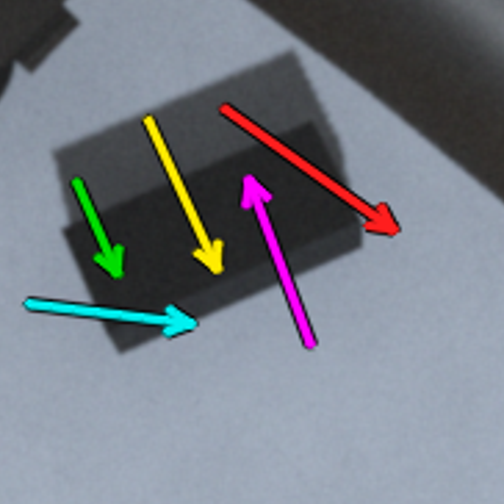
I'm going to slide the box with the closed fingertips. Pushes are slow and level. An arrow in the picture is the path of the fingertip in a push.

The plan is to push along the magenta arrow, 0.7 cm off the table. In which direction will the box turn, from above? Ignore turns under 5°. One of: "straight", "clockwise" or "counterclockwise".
counterclockwise

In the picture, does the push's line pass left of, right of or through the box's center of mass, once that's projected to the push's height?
Right of it

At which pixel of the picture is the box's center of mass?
(215, 238)

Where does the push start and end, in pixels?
From (310, 344) to (249, 180)
